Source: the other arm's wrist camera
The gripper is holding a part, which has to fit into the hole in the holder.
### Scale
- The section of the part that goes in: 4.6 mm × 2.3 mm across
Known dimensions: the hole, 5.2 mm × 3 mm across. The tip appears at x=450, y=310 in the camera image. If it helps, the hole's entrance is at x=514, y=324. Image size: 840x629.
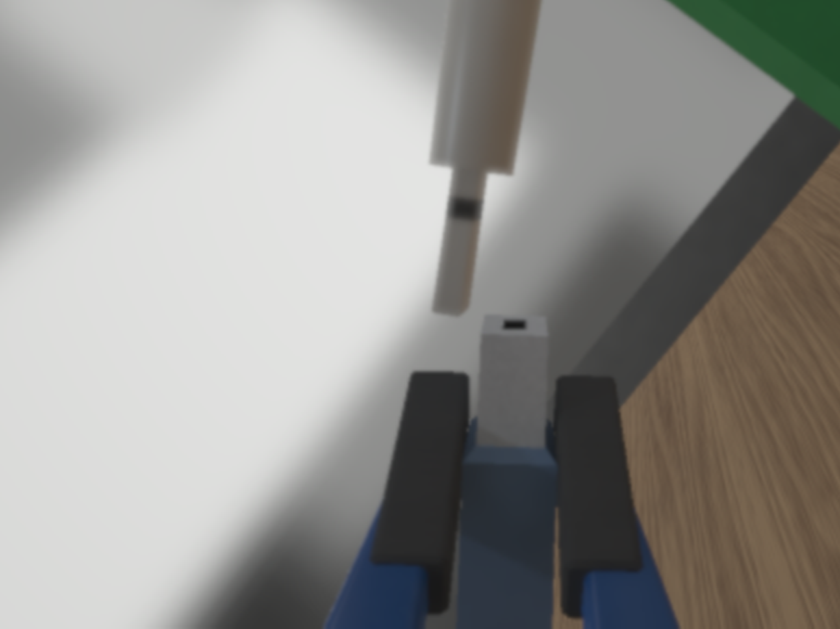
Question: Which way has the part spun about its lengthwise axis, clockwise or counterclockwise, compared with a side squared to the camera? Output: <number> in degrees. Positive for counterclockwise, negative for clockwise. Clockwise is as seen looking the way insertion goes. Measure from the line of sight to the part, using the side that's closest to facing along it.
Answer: -10

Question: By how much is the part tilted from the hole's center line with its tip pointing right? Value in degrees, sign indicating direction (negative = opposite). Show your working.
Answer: Tip at x=450, y=310
20 mm back along its center line: x=483, y=82
If it were straight, that would be at x=460, y=78
The difference has a component of 23.0 px right
At about 11.36 px/mm, that's 23.0 / 11.36 = 2.0 mm
Its rear end leans asin(2.0 / 20) = 6° that way, so its tip points left
Answer: -6

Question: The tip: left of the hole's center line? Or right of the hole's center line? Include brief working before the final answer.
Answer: Tip at x=450, y=310, hole at x=514, y=324
Gap along the axis ≈ 8.3 mm
Pushed straight in, it lands at x=447, y=409
Its miss has a component of 62.1 px left
Scale that way ≈ 9.4 px/mm
Offset = 62.1 / 9.4 = 6.6 mm
Answer: Left

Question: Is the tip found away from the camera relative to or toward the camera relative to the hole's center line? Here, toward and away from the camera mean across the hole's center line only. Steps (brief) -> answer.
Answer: Tip at x=450, y=310, hole at x=514, y=324
Gap along the axis ≈ 8.3 mm
Pushed straight in, it lands at x=447, y=409
Its miss has a component of 82.5 px toward the camera
Scale that way ≈ 2.71 px/mm
Offset = 82.5 / 2.71 = 30.4 mm
Answer: Toward

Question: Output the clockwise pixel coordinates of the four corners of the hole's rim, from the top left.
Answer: x=503, y=319, x=526, y=320, x=526, y=330, x=502, y=329

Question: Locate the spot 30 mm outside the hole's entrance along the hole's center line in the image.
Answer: x=522, y=90
